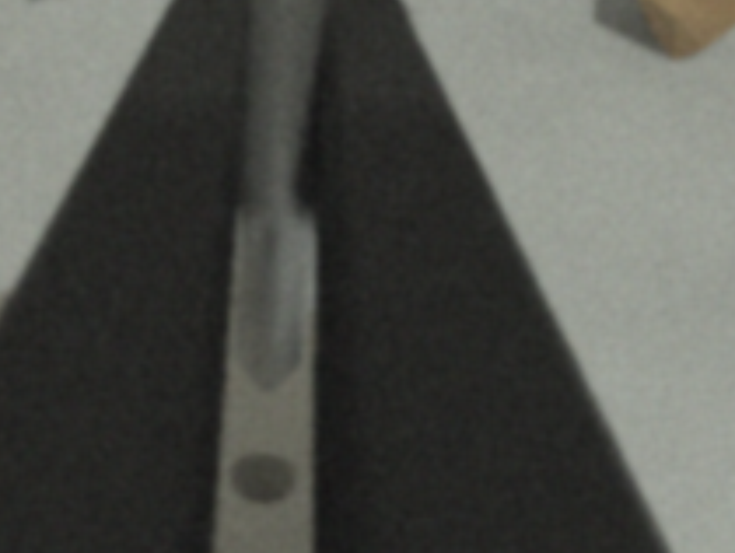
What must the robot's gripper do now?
It's lined up and straight, so slide it straight in.
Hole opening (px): [263, 477]
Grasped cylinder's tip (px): [266, 384]
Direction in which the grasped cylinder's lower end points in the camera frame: [-0.01, 0.86, 0.52]
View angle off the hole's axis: 44°
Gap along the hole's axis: 9.0 mm
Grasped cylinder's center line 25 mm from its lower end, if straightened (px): [283, 71]
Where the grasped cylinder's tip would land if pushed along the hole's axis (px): [262, 477]
